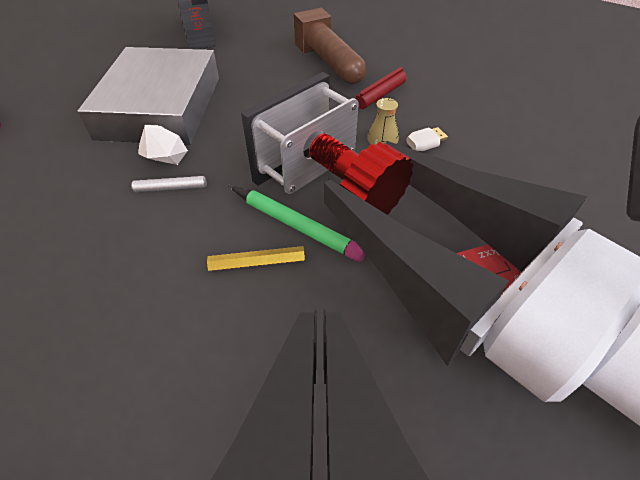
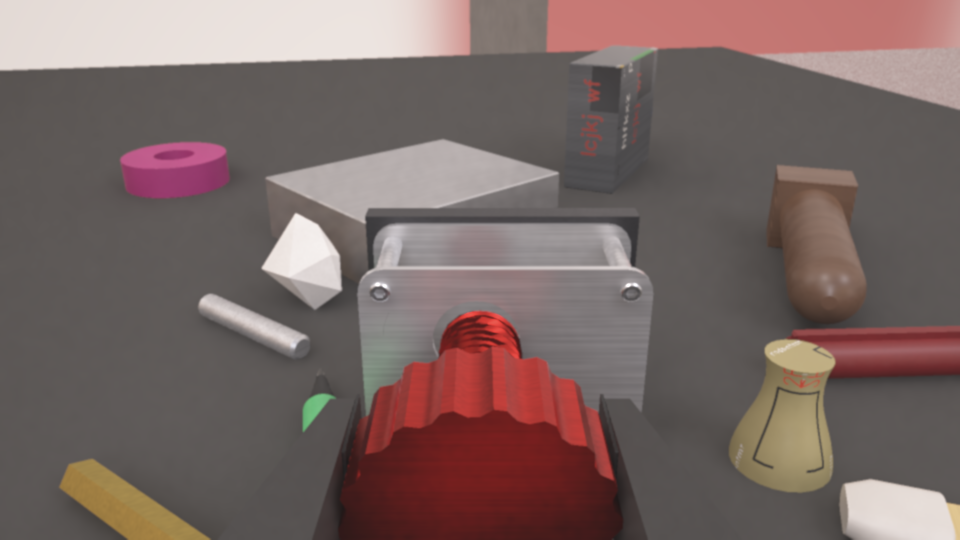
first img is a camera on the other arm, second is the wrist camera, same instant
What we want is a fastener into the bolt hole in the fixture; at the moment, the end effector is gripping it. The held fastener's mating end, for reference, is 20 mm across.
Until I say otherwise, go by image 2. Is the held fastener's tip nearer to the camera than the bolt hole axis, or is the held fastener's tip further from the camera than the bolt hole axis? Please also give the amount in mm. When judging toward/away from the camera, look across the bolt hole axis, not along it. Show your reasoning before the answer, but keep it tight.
Image 2: leading end at [480, 344], bolt hole at [476, 340]
Image 1: leading end at [319, 145], bolt hole at [314, 144]
Let g be the gap along the axis, d the offset away from image 2's camera, and s the offset to the right in image 2
s ≈ 1.0 mm
In image 2 it looks 1.1 mm out along the axis: 0.48 g + 0.87 d = 1.1
In image 1 it looks 2.8 mm out along the axis: 0.81 g + 0.44 d + 0.39 s = 2.8
Solving: g = 3.3 mm, d = -0.5 mm
So: Nearer, 0.5 mm

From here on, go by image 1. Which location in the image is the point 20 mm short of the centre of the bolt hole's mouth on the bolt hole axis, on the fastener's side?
[335, 158]

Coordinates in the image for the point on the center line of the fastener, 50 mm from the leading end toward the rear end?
[373, 182]

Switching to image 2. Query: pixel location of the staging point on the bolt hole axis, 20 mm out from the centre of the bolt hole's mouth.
[475, 384]

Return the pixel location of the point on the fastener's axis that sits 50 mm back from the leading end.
[480, 482]

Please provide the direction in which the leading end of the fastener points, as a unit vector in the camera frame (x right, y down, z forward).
[0.00, -0.41, 0.91]

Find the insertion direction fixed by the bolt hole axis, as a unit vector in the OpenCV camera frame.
[0.00, -0.40, 0.92]

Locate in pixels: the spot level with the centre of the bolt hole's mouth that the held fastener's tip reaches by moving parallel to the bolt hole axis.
[480, 338]

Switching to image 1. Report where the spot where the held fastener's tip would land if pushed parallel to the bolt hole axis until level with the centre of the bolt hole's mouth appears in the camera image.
[315, 143]

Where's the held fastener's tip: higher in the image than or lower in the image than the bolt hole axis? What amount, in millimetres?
Higher, 1.1 mm
